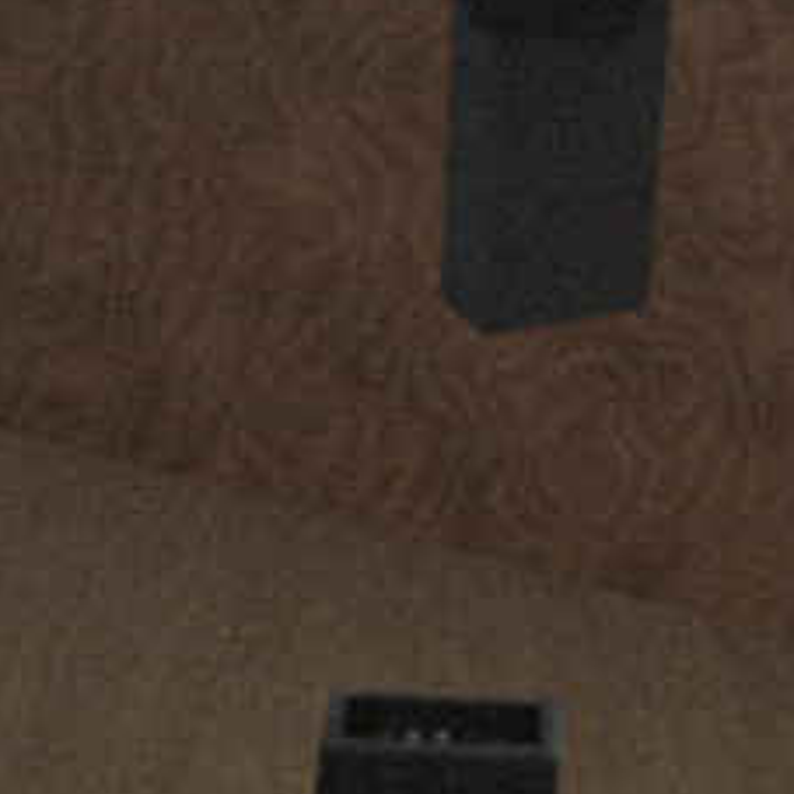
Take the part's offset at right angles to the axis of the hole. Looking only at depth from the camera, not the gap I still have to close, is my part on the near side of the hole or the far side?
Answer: It's on the far side.

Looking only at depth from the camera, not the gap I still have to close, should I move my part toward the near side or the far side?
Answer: Toward the near side.

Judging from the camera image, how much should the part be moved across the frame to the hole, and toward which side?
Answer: 5 mm toward the left

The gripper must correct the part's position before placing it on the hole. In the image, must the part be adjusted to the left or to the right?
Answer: To the left

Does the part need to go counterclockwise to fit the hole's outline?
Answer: No

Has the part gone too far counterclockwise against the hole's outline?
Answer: Yes

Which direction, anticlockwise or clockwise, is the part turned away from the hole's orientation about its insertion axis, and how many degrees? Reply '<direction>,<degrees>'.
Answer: anticlockwise,29.2

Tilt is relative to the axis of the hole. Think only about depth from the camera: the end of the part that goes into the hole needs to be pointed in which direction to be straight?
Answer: Toward the camera
